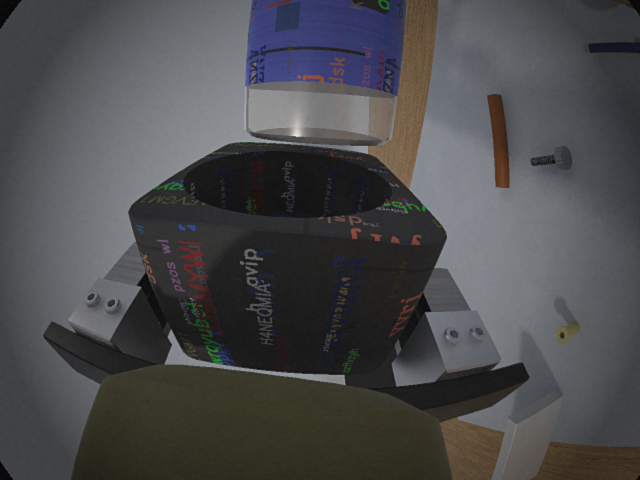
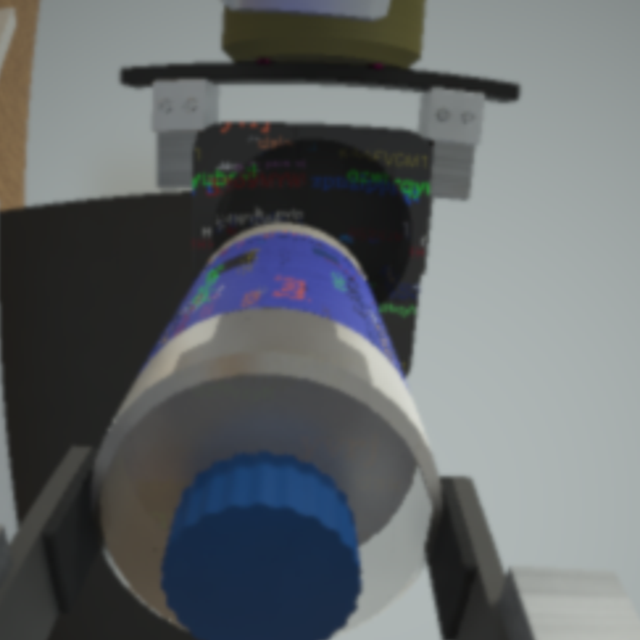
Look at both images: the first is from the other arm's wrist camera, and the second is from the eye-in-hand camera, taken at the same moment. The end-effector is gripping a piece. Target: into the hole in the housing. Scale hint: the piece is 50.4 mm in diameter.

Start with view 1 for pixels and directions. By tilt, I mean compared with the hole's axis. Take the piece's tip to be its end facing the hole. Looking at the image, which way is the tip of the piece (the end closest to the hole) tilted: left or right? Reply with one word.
right
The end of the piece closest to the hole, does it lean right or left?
It leans right.
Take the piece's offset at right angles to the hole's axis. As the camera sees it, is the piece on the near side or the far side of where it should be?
the far side
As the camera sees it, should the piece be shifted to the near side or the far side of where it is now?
the near side
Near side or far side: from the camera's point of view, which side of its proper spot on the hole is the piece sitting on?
Far side
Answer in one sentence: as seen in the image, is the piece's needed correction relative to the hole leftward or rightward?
Its needed correction is leftward.
